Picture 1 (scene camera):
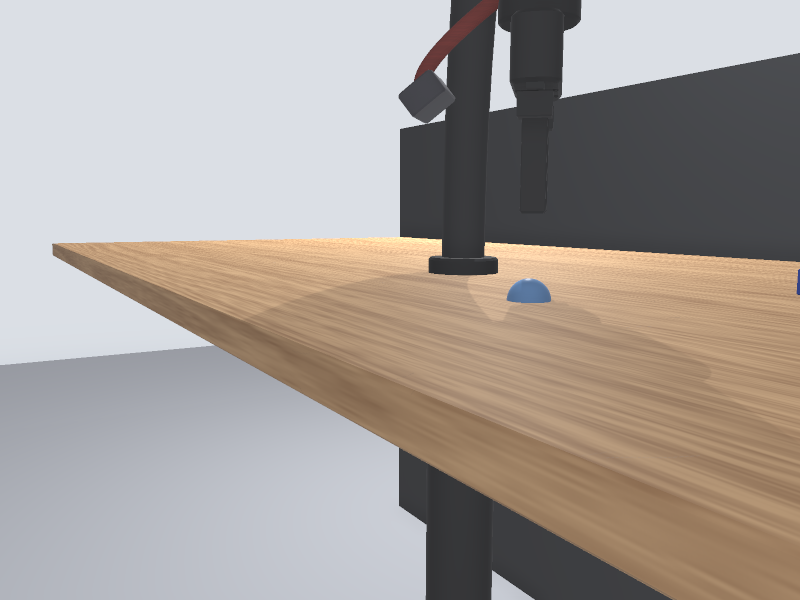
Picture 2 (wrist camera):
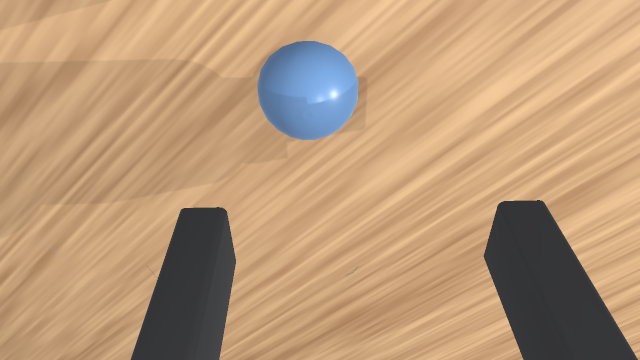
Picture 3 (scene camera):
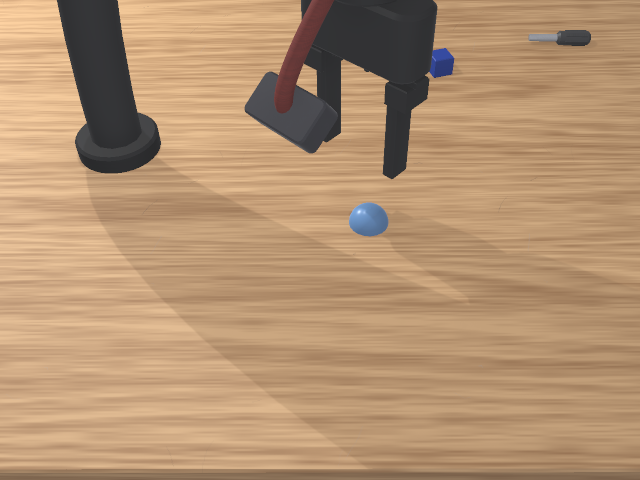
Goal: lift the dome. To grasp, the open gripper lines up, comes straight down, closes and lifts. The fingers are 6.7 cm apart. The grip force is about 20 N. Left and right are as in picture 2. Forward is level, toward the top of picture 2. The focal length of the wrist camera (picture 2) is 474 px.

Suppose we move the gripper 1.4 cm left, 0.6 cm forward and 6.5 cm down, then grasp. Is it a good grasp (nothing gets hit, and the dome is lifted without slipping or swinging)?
No

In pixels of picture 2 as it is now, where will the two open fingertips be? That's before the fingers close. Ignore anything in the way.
[215, 95] and [399, 91]
